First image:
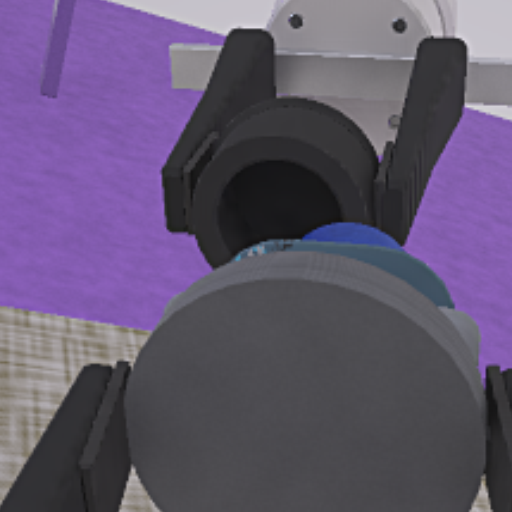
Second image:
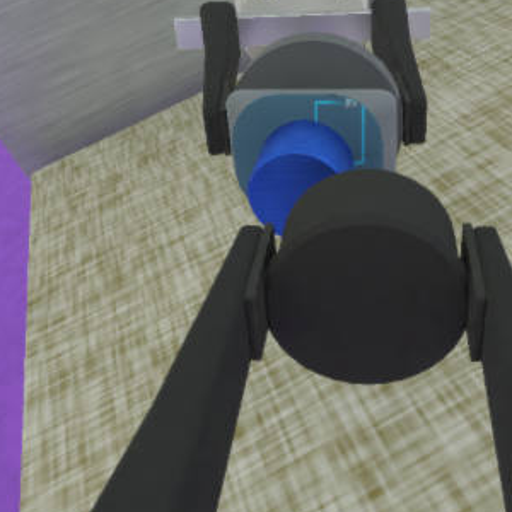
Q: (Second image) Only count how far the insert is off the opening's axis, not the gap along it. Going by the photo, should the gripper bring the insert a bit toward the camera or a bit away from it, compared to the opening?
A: A bit toward the camera, 4.2 mm.
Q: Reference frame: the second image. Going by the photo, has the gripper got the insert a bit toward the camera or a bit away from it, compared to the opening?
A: A bit away from the camera, 4.2 mm.
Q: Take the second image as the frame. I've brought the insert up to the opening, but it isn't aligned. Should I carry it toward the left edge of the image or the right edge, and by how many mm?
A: The right edge, 19.2 mm
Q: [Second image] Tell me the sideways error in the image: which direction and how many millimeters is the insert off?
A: Left, 19.2 mm
